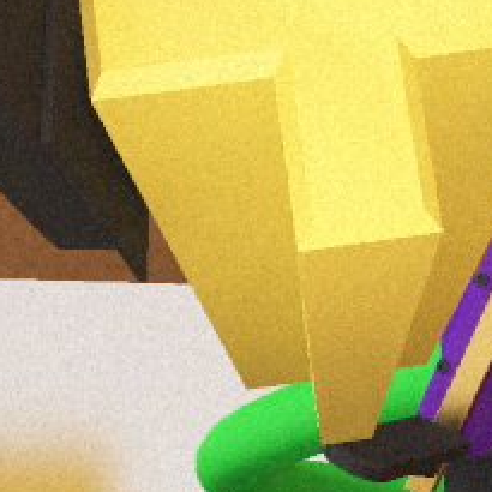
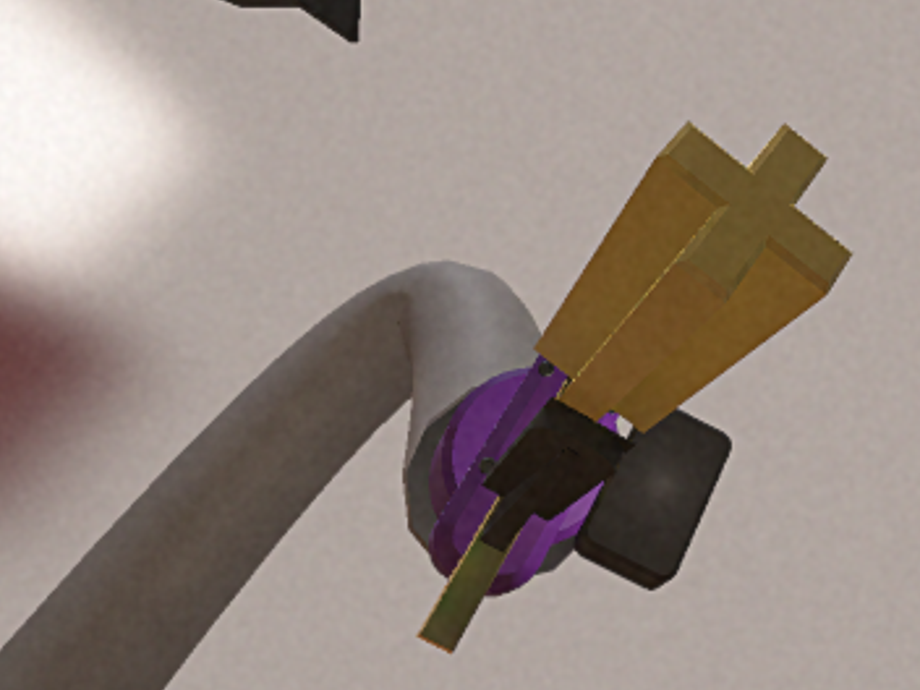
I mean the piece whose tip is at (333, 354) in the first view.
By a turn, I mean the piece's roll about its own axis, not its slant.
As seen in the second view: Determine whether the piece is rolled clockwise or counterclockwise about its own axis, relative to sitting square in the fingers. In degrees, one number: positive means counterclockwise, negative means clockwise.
-8
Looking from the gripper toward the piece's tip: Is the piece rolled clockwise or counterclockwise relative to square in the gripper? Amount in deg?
8° counterclockwise
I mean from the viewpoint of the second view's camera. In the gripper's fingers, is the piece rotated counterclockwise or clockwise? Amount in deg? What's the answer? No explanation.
8° clockwise
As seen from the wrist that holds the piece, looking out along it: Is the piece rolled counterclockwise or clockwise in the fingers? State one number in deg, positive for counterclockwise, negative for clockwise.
8
